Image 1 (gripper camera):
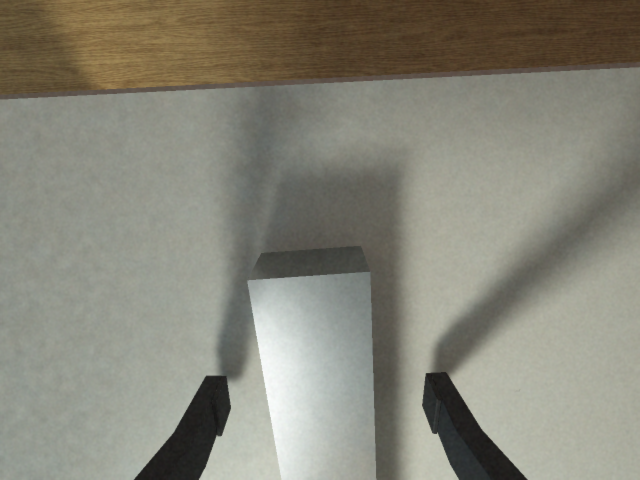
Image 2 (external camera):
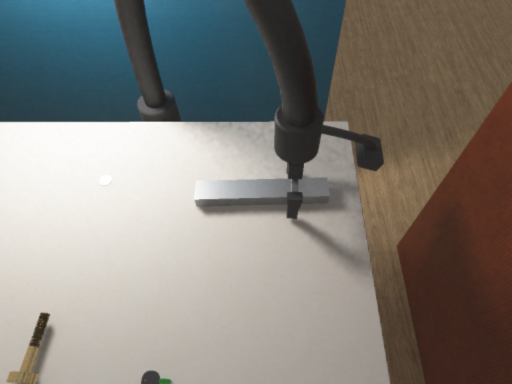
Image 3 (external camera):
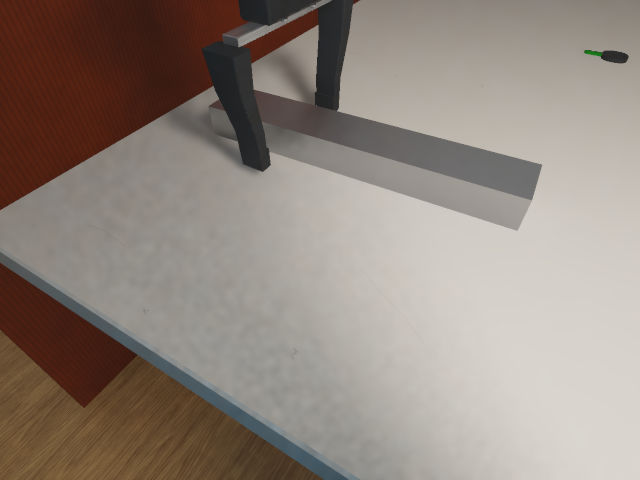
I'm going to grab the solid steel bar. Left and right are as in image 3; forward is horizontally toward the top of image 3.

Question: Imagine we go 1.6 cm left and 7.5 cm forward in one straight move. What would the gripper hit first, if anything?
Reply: The solid steel bar
